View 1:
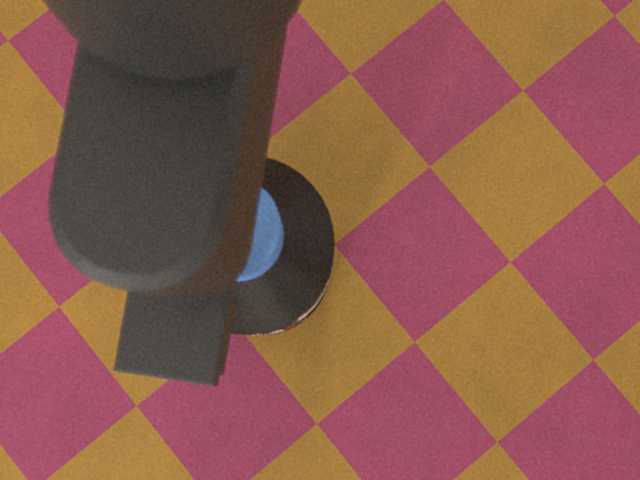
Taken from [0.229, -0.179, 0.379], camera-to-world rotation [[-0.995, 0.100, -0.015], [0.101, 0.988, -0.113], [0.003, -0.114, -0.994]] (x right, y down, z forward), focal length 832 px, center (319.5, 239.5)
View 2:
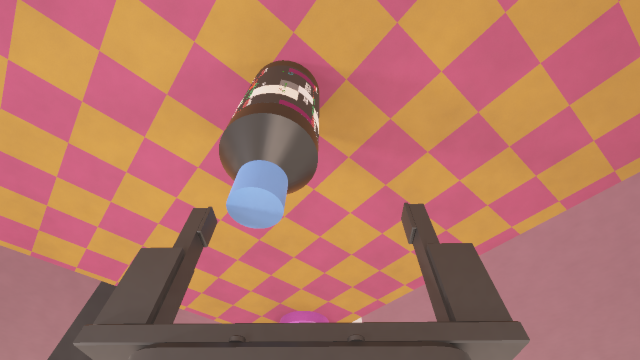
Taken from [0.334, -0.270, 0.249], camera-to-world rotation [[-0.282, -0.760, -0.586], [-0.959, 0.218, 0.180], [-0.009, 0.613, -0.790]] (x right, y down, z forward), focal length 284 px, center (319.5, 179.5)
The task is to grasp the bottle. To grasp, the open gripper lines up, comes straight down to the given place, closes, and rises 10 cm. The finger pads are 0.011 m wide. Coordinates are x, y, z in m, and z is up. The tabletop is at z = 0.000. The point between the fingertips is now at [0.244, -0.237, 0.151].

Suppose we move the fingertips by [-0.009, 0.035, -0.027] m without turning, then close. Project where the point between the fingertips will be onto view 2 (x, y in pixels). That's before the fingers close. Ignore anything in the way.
[258, 202]

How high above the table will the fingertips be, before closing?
0.124 m

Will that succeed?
No
